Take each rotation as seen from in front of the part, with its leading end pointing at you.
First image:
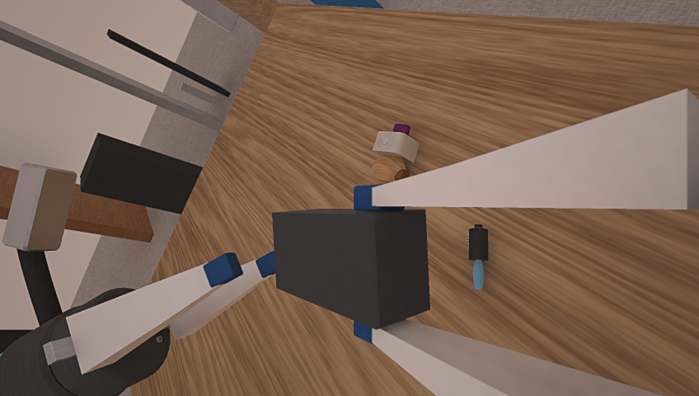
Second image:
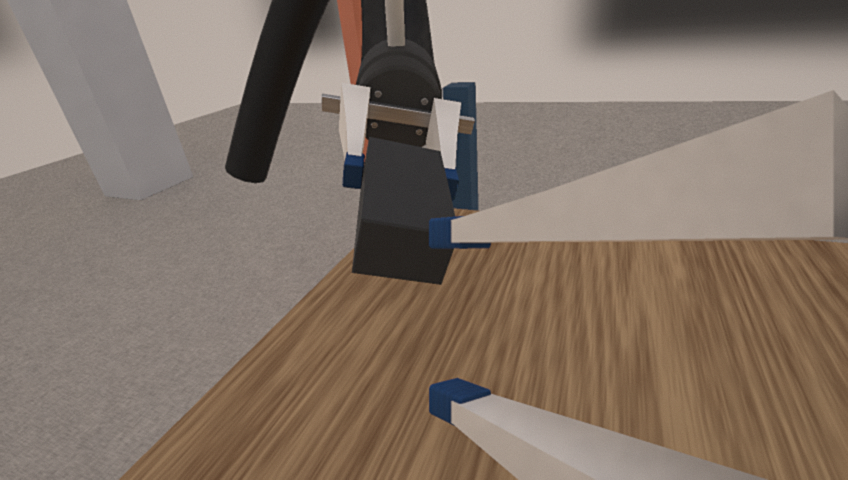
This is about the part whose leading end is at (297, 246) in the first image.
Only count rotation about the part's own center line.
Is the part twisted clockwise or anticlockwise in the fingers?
Clockwise
